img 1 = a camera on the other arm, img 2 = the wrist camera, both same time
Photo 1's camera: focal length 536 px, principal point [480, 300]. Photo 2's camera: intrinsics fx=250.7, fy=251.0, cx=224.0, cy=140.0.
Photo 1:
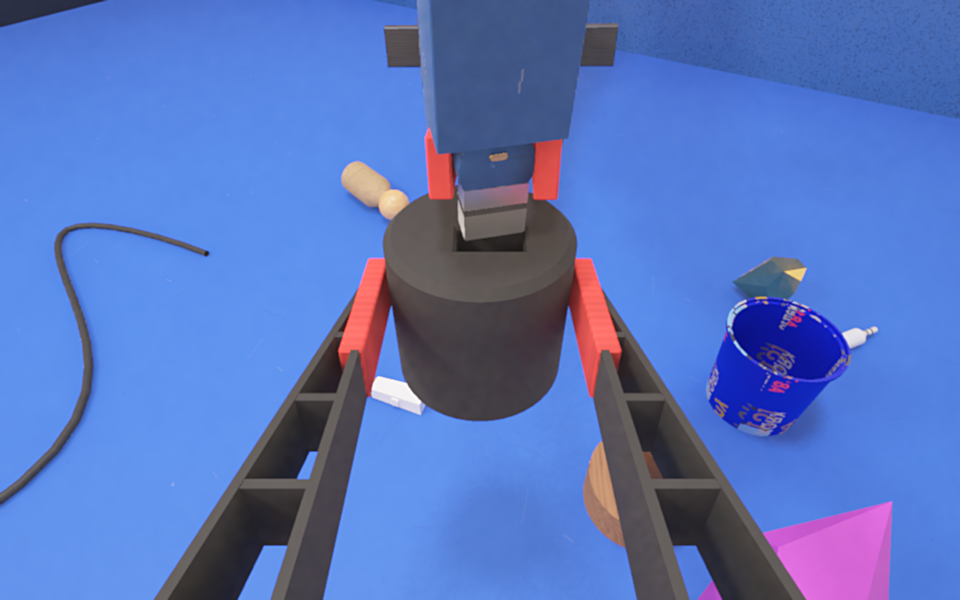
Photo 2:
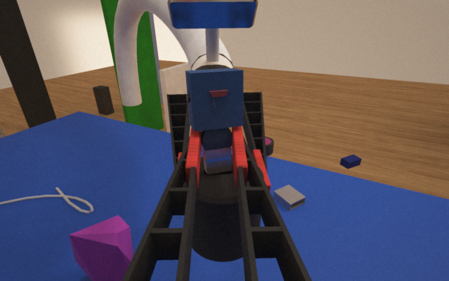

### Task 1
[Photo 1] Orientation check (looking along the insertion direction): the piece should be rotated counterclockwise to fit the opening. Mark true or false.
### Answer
False
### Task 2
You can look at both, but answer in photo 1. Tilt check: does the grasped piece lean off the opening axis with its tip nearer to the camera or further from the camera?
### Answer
further
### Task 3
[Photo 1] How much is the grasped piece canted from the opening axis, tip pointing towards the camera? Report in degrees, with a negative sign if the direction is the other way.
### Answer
-7
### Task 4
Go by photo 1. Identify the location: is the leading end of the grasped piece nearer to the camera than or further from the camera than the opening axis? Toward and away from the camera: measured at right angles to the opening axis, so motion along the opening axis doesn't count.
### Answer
further
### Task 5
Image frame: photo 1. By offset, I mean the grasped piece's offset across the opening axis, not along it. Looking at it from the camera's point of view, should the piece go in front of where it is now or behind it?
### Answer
front
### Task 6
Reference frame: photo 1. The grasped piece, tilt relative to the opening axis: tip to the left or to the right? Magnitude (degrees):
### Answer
1° left
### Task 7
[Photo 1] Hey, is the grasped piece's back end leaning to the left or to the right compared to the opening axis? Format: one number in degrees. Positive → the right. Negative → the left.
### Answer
+1
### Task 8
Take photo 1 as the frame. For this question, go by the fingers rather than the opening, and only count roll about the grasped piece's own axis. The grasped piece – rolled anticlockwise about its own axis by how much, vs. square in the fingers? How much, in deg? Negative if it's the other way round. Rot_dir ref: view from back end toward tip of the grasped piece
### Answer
+15
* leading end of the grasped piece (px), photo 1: [491, 227]
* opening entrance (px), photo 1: [491, 238]
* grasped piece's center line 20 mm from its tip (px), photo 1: [493, 154]
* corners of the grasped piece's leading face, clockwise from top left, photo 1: [460, 222], [515, 214], [522, 232], [465, 240]
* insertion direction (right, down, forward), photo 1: [0.00, 0.74, 0.68]
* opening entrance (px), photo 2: [217, 169]
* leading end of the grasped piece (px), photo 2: [217, 170]
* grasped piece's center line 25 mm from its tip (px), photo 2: [216, 127]
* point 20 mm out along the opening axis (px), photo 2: [217, 138]
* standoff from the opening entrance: 1 mm
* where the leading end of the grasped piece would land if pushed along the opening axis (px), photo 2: [217, 171]
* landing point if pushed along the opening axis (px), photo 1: [491, 231]
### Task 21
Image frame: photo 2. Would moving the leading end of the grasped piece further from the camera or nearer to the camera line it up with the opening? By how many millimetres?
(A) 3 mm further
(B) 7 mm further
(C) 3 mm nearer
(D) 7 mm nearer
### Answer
A
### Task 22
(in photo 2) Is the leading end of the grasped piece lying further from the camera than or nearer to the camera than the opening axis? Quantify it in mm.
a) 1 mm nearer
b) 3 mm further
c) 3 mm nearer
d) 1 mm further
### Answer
c
